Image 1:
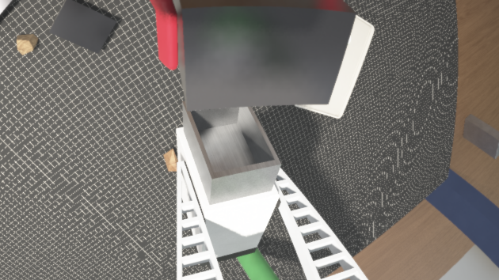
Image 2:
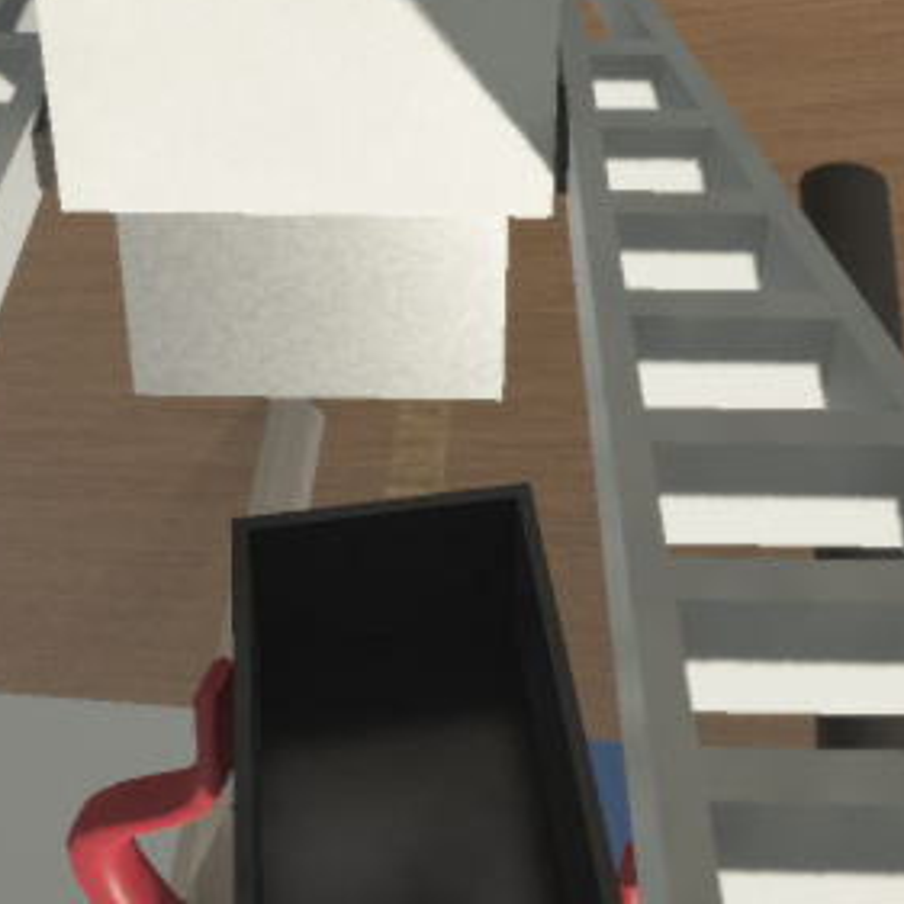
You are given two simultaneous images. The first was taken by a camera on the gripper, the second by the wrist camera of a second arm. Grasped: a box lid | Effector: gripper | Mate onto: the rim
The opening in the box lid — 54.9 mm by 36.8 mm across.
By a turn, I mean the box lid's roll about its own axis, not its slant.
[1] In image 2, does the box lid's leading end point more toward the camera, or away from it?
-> Toward
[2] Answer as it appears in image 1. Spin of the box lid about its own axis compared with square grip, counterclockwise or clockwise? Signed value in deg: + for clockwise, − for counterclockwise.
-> 30
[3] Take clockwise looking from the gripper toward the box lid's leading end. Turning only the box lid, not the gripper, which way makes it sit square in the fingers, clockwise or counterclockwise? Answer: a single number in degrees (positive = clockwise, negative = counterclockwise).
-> -30
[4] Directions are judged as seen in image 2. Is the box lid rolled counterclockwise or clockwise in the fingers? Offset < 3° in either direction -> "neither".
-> Counterclockwise
